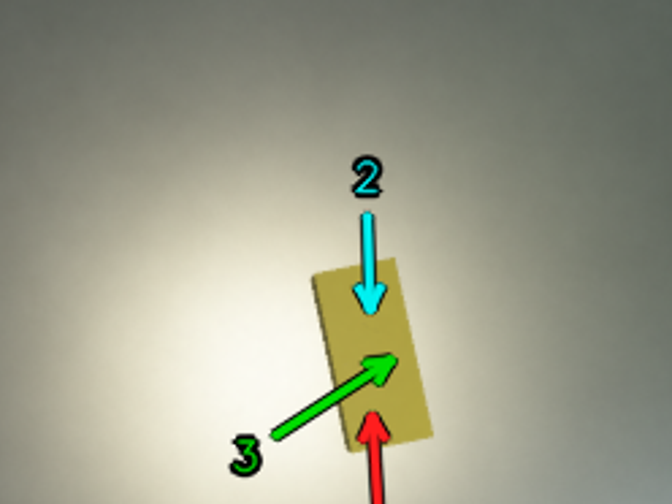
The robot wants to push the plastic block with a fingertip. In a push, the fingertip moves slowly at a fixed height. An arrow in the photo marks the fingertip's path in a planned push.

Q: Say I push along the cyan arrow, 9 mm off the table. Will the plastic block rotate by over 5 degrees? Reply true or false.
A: false
